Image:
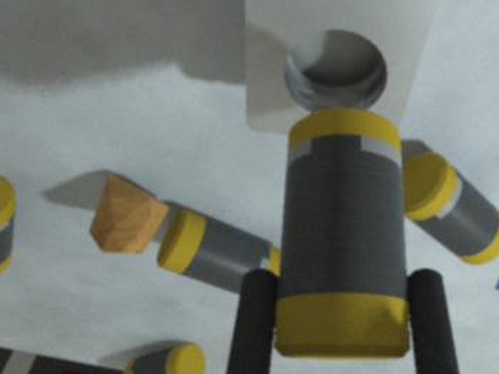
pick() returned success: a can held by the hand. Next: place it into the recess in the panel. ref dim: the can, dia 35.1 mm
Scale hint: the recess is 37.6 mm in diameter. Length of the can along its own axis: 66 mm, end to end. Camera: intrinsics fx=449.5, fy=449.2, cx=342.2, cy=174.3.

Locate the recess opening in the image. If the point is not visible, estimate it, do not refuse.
(335, 77)
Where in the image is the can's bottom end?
(344, 134)
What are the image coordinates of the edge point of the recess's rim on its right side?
(387, 77)
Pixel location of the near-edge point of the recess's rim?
(335, 29)
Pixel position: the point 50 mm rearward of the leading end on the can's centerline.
(342, 294)
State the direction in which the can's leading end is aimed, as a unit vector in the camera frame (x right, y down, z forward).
[0.01, -0.91, 0.42]
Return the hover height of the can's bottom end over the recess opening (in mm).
30 mm
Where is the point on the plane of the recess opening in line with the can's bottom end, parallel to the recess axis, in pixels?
(344, 80)
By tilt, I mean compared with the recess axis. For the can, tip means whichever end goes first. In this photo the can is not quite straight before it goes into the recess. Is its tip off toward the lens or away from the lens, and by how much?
Toward the lens, 20°
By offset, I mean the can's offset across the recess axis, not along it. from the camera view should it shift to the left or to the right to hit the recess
to the left
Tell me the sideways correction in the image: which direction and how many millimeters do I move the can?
Left, 3 mm
